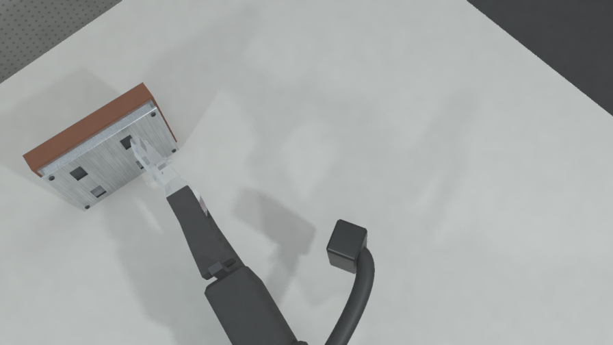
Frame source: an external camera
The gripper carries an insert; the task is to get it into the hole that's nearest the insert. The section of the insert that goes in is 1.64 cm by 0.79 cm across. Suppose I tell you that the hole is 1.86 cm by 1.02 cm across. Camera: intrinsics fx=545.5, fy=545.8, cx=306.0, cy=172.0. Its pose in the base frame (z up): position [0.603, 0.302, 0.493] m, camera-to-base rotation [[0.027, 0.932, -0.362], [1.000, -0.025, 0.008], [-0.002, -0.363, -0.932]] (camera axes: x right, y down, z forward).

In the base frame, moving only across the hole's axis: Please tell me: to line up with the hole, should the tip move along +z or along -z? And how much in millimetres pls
-z, 10.8 mm
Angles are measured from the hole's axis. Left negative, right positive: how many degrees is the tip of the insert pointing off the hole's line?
-6°
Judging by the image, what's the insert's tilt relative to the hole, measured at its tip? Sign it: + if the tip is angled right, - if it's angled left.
-6°
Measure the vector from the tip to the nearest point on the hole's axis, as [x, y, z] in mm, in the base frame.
[2.7, -3.7, -10.8]
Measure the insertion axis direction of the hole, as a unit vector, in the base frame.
[-0.81, -0.58, 0.00]
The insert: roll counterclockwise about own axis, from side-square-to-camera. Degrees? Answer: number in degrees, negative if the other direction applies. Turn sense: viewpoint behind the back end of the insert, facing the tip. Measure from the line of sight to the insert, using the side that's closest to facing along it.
-16
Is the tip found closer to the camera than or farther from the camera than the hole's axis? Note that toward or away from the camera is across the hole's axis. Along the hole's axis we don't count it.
Closer
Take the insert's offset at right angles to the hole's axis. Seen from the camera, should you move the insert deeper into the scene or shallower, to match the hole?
Deeper
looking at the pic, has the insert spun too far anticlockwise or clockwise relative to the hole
clockwise
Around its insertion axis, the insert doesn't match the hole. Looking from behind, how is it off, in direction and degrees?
Clockwise by 13°
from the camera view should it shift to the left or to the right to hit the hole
to the left
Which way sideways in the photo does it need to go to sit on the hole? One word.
left
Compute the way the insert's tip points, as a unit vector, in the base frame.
[-0.75, -0.66, 0.03]
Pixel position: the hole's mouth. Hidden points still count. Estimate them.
(128, 142)
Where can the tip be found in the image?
(134, 141)
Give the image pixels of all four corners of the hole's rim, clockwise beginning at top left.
(119, 141), (130, 134), (136, 143), (126, 150)
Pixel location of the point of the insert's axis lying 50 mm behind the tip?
(171, 183)
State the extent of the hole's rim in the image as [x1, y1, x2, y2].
[119, 134, 136, 150]
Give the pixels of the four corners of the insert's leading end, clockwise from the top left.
(129, 139), (136, 135), (138, 143), (131, 148)
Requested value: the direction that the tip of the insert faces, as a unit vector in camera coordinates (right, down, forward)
[-0.68, -0.69, 0.24]
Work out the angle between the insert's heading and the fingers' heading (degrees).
11°
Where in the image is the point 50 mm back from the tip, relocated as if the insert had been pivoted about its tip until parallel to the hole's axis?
(165, 186)
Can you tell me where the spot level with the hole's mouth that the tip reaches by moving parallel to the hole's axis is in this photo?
(128, 134)
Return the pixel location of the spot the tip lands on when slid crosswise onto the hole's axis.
(133, 149)
